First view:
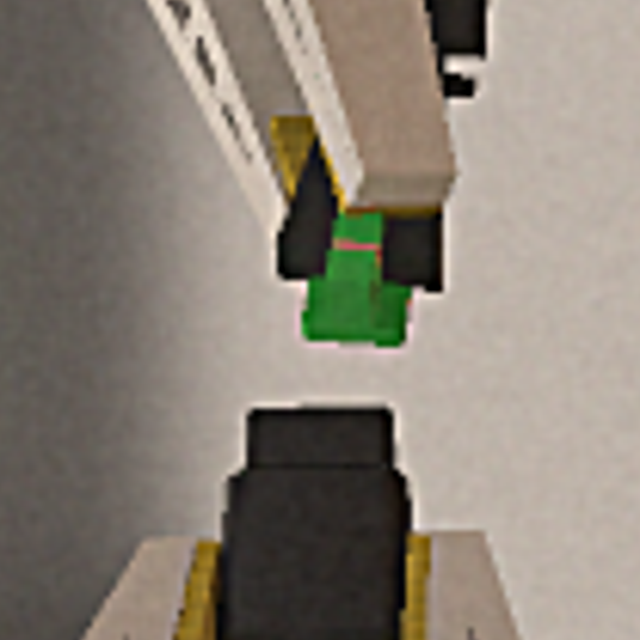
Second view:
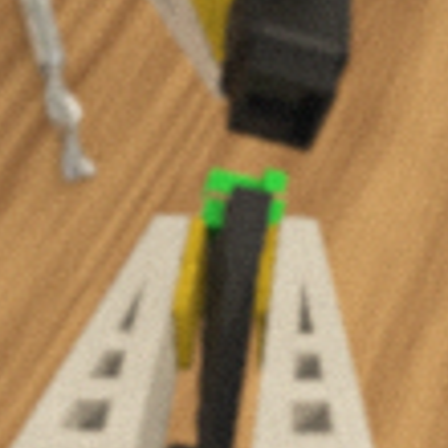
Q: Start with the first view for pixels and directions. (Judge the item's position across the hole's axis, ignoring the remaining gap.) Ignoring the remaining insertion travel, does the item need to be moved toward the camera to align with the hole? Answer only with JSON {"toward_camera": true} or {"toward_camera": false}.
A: {"toward_camera": false}
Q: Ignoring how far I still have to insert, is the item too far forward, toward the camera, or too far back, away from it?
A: It's too far forward.
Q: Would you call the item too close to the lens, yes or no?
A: Yes
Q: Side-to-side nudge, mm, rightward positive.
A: -1.8 mm
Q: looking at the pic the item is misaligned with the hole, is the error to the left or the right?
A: to the right
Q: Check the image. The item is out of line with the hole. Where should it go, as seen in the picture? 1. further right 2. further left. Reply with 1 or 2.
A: 2
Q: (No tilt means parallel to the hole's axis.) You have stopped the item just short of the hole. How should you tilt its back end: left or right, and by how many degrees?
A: Left, 7°
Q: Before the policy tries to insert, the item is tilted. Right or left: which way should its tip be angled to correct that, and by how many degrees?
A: Right, 7 degrees
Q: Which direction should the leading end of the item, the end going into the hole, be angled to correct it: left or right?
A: right
